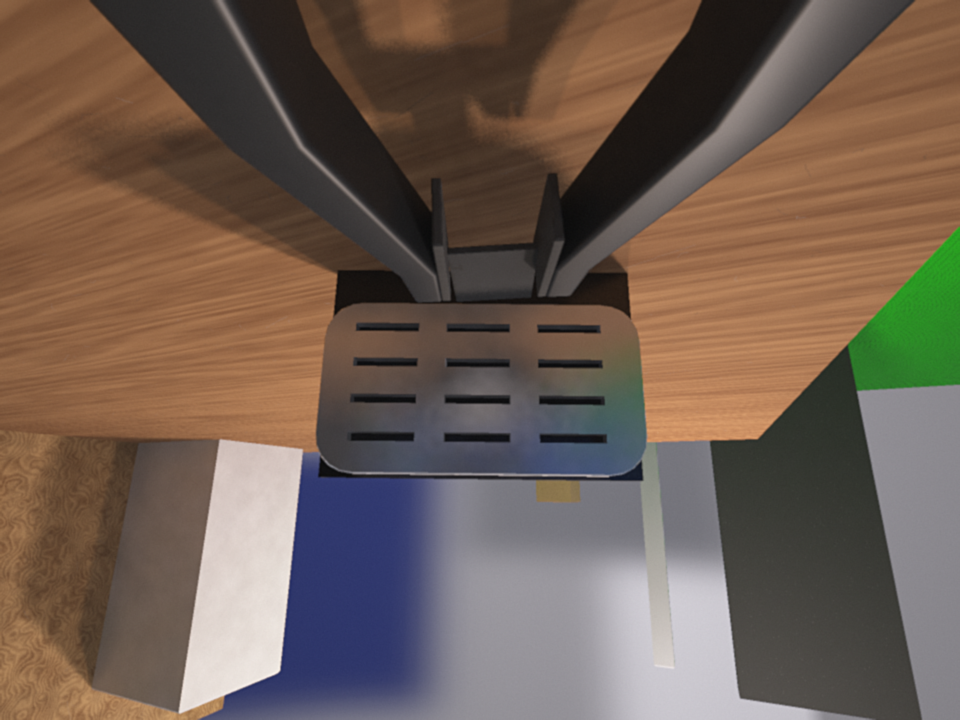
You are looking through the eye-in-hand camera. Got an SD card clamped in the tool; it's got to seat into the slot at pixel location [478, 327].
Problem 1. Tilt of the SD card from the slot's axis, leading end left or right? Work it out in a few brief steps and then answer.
Leading end at (493, 296)
30 mm back along its center line: (492, 251)
If it were straight, that would be at (497, 252)
The difference has a component of 4.5 px left
At about 3.76 px/mm, that's 4.5 / 3.76 = 1.2 mm
Its rear end leans asin(1.2 / 30) = 2° that way, so its leading end points right
=> right
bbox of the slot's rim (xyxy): [446, 323, 509, 332]
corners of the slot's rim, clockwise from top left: (446, 323), (509, 324), (509, 332), (446, 331)
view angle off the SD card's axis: 23°
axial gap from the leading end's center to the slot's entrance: 38.5 mm
